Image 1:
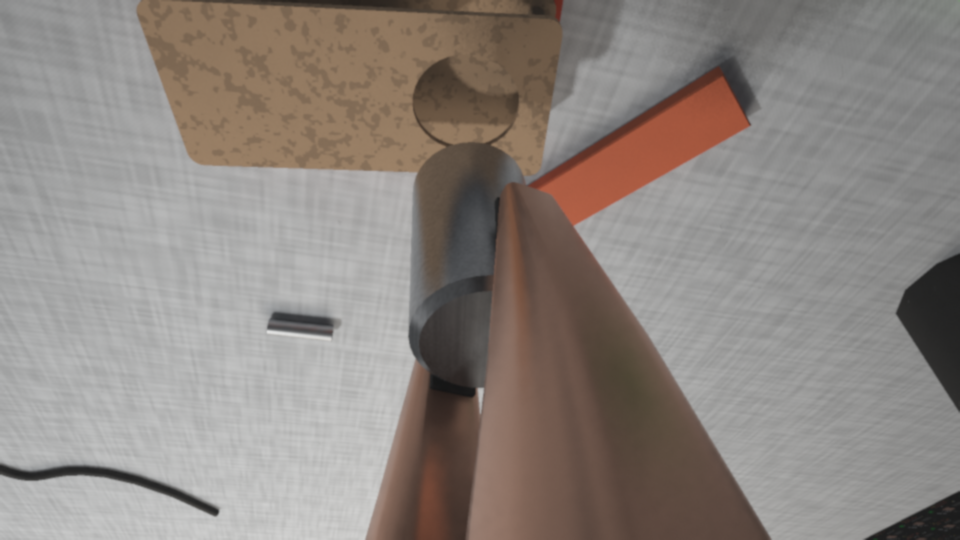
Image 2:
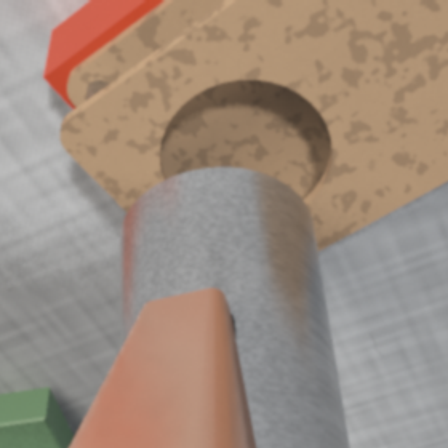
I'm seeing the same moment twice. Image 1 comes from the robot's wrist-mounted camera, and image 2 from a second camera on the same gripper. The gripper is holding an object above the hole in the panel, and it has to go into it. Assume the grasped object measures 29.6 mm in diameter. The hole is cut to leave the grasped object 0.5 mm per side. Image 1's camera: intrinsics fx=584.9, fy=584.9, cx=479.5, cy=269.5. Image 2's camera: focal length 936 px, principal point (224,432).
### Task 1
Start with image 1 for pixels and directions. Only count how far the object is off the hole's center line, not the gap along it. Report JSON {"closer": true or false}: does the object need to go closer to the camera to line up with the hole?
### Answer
{"closer": true}

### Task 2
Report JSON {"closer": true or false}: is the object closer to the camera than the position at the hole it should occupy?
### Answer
{"closer": false}

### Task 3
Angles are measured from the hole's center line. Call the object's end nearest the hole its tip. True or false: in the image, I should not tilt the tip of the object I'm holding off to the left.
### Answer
True

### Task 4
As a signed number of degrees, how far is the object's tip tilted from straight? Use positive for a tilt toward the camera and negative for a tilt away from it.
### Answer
-8°

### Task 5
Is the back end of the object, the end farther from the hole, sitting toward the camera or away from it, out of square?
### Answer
Toward the camera
